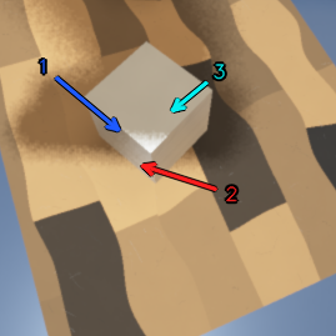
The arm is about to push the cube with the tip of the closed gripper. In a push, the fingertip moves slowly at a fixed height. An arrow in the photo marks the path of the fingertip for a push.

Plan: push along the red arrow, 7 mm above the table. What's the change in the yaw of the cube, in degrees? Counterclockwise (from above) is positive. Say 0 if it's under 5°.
-40
